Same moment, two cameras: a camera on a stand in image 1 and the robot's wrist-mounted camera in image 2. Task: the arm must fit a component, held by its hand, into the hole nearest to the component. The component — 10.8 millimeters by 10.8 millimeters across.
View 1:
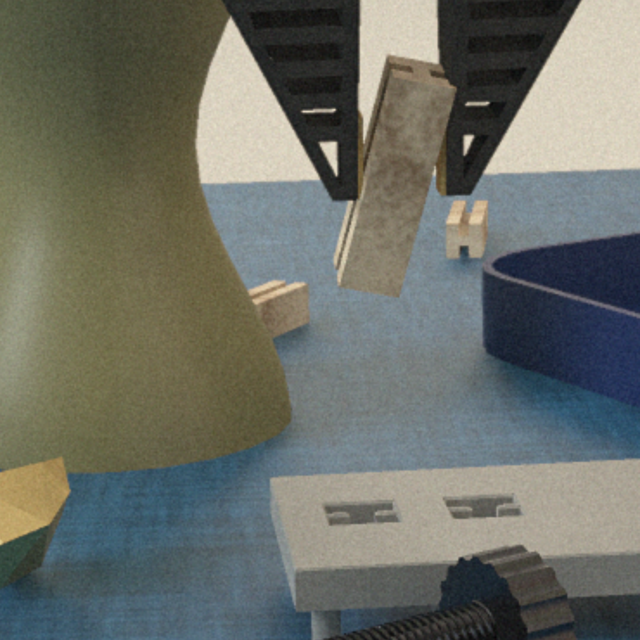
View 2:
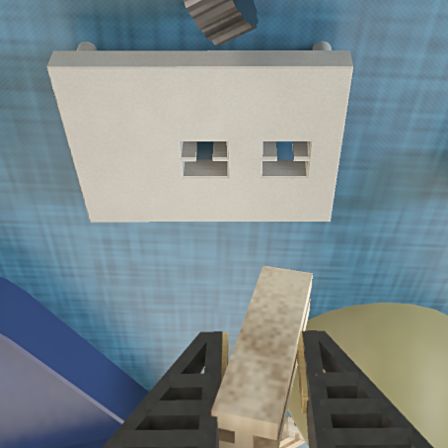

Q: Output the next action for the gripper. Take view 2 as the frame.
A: Tilt the component's tail end 12° right and 16° away from the camera, pivoting on its leading end. Move the component 2 mm right. Then push it straight in.
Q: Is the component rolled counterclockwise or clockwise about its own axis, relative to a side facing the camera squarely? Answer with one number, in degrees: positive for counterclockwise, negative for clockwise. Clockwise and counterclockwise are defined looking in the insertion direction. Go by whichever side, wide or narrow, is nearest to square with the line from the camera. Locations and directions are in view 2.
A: 9
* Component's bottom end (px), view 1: (365, 278)
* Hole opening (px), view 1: (362, 512)
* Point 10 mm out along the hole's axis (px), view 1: (360, 457)
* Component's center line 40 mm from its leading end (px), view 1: (421, 72)
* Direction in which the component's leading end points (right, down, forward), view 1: [-0.21, 0.91, 0.37]
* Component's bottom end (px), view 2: (286, 289)
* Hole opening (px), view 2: (285, 160)
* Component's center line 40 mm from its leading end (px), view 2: (244, 438)
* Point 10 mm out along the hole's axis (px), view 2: (287, 186)
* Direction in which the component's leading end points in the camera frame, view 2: [0.23, -0.50, 0.84]
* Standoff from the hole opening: 42 mm
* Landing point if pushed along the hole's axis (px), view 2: (278, 161)
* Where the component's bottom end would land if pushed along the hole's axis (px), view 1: (372, 511)
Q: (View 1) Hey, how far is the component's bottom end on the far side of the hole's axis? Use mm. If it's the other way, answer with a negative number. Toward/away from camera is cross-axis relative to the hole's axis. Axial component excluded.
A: 1
